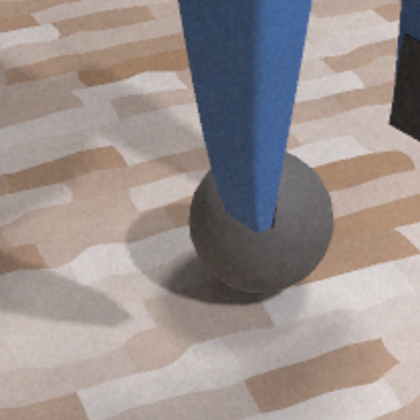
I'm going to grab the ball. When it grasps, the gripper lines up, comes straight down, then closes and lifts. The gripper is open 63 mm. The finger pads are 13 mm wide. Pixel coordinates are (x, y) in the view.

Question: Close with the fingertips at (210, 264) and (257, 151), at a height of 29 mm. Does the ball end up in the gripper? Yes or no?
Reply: Yes
